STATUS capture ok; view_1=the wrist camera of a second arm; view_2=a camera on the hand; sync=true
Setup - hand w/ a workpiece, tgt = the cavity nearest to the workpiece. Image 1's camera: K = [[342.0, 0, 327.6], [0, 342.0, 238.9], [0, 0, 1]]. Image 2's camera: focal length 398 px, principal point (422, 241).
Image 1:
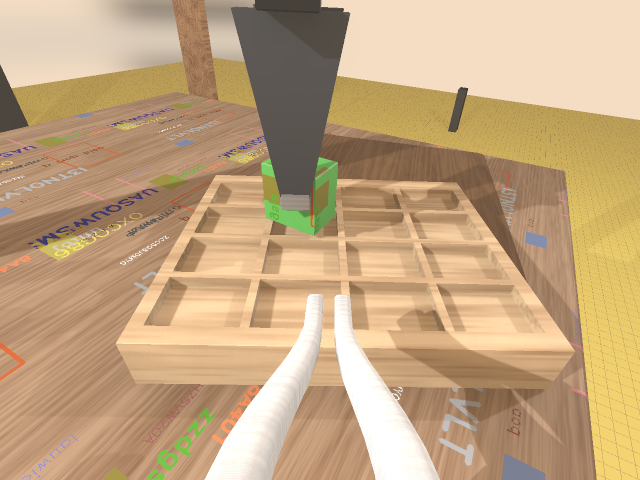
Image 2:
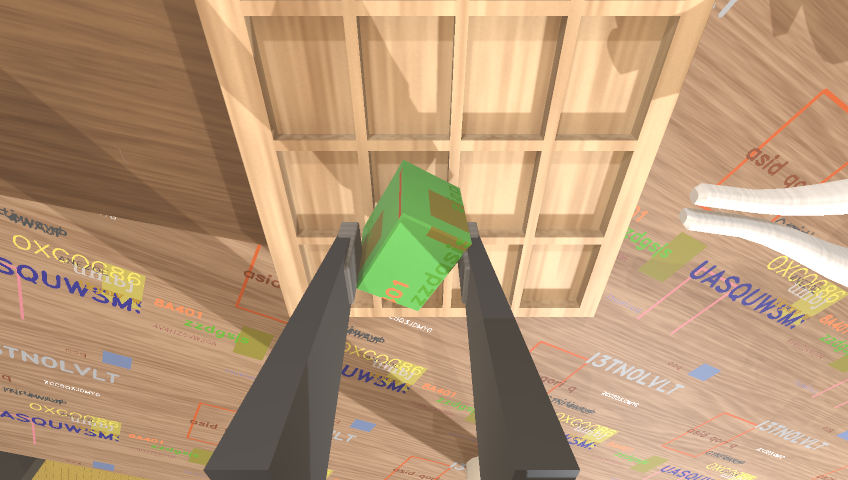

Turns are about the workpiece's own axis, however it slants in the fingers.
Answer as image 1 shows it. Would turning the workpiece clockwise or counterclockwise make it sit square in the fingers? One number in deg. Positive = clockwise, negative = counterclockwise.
-30
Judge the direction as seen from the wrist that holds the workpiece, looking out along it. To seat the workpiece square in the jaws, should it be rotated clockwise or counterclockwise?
counterclockwise
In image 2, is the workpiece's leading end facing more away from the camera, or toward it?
away
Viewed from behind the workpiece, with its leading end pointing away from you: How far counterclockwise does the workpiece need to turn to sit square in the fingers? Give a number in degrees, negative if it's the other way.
30
